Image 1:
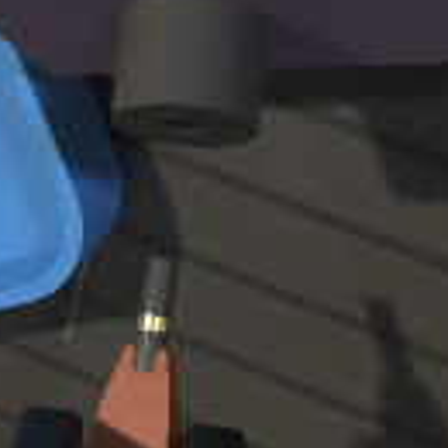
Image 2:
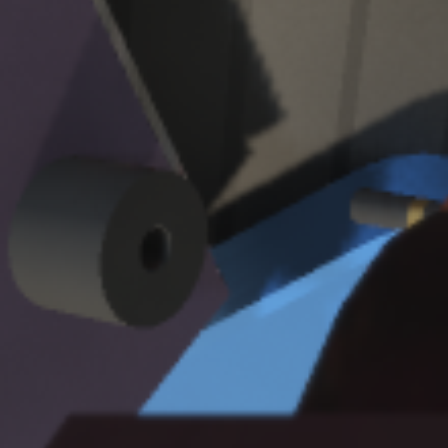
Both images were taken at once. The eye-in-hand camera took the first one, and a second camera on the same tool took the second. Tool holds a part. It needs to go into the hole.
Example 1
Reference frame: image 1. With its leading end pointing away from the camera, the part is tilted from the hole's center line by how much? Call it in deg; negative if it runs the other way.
-5

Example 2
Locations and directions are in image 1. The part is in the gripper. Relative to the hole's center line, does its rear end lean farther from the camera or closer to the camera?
farther

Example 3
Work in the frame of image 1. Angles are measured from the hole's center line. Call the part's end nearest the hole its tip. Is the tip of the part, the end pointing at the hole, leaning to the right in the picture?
Yes

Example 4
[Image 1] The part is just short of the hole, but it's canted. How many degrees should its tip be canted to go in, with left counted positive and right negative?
+3°

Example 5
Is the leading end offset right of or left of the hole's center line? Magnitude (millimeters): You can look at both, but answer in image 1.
0.6 mm left

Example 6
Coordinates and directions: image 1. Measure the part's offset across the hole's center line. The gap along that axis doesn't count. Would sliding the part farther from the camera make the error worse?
Yes

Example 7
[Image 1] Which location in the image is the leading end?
[164, 259]

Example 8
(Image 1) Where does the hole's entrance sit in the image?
[184, 126]

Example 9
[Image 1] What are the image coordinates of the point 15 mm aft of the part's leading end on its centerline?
[145, 381]

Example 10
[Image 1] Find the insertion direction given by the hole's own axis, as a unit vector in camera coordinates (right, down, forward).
[0.11, -0.99, 0.12]

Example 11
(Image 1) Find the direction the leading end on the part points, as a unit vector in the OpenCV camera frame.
[0.16, -0.99, 0.04]

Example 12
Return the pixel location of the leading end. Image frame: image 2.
[357, 204]

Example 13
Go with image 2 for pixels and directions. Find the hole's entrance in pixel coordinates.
[155, 249]

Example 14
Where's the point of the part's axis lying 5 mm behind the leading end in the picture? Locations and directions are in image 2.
[398, 212]

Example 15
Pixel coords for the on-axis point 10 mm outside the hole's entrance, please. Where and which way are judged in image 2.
[234, 264]

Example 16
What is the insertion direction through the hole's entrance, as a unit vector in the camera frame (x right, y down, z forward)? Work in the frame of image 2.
[-0.89, -0.11, 0.45]

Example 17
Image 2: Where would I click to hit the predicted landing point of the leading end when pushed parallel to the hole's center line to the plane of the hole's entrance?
[274, 190]

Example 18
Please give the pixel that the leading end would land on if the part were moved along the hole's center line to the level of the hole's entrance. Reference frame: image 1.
[174, 171]

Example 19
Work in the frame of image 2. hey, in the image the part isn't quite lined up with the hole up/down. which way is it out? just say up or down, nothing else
up

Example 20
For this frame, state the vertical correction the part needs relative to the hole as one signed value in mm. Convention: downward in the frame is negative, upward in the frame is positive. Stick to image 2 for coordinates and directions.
-8.2 mm

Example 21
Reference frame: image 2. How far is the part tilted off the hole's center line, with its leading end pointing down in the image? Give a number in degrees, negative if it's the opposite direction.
-1
